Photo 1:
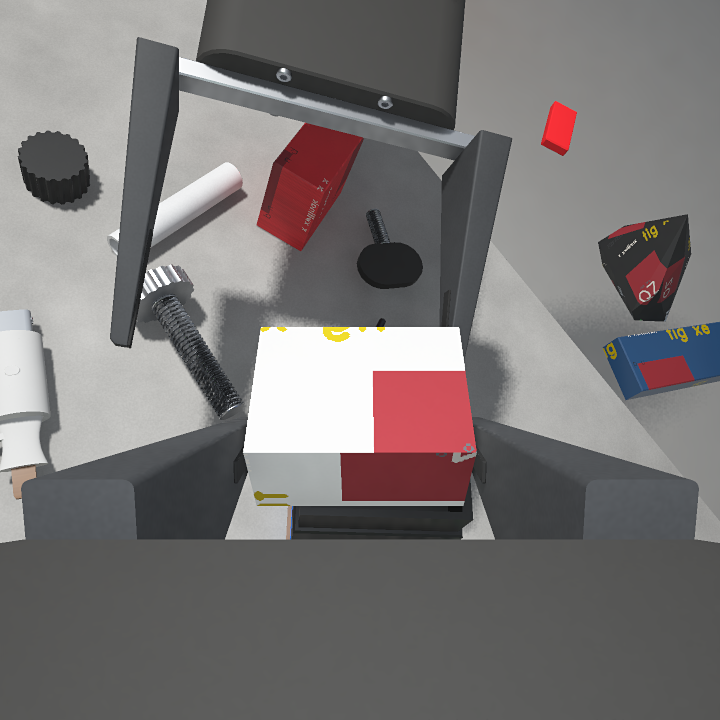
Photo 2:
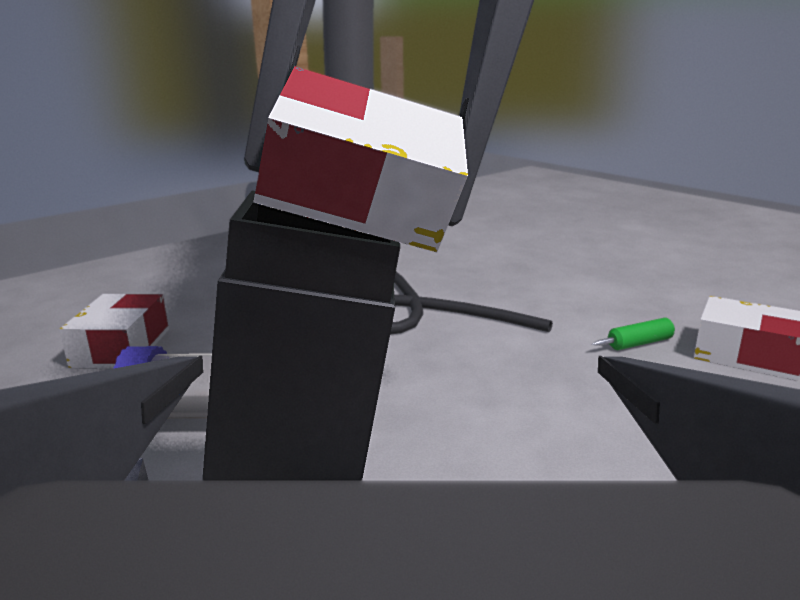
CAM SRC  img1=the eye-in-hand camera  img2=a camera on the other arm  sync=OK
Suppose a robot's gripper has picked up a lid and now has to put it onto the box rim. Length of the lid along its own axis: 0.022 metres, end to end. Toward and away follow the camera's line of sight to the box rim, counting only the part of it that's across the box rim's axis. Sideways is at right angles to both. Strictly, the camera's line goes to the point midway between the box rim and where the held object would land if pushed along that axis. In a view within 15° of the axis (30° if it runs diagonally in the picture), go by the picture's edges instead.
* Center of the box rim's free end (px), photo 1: [387, 456]
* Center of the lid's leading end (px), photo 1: [360, 442]
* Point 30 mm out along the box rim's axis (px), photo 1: [408, 414]
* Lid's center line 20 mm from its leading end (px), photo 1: [360, 391]
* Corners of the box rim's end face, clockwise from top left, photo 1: [305, 395], [465, 403], [473, 520], [299, 514]
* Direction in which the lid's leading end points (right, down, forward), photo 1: [0.00, 0.66, 0.75]
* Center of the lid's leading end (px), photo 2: [353, 194]
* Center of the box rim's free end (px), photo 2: [321, 216]
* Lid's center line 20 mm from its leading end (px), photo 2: [373, 126]
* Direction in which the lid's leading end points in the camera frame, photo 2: [-0.29, 0.75, 0.59]
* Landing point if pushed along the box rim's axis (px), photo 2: [349, 222]
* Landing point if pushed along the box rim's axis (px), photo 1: [356, 451]

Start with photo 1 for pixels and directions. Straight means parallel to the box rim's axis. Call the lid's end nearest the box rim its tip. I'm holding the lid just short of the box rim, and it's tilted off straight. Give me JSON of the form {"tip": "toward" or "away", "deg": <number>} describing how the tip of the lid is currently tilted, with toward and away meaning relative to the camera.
{"tip": "toward", "deg": 12}

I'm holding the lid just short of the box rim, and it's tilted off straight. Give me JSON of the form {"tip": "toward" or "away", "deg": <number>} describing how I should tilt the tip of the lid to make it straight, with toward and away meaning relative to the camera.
{"tip": "away", "deg": 12}

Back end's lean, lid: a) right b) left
b

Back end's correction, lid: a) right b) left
a
